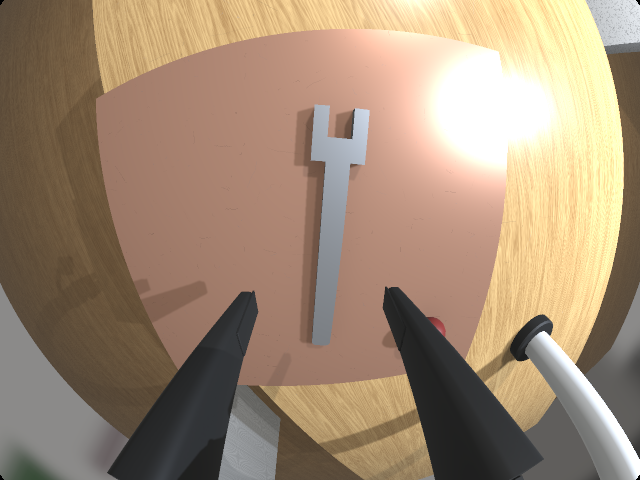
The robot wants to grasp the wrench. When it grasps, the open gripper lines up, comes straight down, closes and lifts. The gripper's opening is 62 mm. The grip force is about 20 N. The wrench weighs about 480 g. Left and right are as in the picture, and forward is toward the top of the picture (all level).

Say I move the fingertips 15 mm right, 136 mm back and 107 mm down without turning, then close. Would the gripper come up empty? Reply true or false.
true

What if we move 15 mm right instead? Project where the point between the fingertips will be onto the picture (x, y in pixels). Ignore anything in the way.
(350, 300)

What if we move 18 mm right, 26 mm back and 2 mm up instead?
(354, 340)
